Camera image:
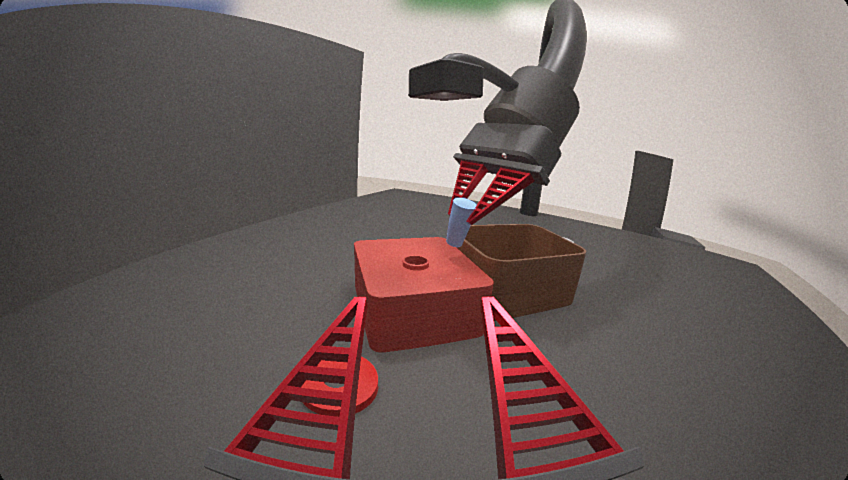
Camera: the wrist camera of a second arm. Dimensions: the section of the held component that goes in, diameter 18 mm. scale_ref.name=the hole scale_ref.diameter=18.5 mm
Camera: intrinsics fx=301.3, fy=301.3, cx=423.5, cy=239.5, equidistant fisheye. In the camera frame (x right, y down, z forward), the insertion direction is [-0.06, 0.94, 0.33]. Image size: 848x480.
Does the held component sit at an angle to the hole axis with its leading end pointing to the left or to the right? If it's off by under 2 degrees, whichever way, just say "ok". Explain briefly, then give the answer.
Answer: Leading end at (454, 242)
30 mm back along its center line: (462, 211)
If it were straight, that would be at (457, 208)
The difference has a component of 5.2 px to the right
At about 1.23 px/mm, that's 5.2 / 1.23 = 4.2 mm
Its top leans asin(4.2 / 30) = 8° that way, so its leading end points to the left
Answer: left

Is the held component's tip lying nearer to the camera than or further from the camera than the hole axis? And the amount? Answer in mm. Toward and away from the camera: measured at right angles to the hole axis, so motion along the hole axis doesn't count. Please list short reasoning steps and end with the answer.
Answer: Leading end at (454, 242), hole at (415, 260)
Gap along the axis ≈ 10.3 mm
Pushed straight in, it lands at (453, 253)
Its miss has a component of 9.4 px further from the camera
Scale that way ≈ 0.45 px/mm
Offset = 9.4 / 0.45 = 20.9 mm
Answer: further, 20.9 mm

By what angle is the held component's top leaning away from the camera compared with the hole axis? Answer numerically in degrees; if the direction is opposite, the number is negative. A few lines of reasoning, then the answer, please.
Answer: If it were straight, the held component would be seen about 71° from end-on
It's seen about 59° from end-on
Its top leans 71 - 59 = 12° nearer to the camera, so its leading end points further from the camera
Answer: -12
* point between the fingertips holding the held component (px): (459, 219)
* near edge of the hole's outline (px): (414, 264)
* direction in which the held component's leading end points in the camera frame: [-0.19, 0.83, 0.52]
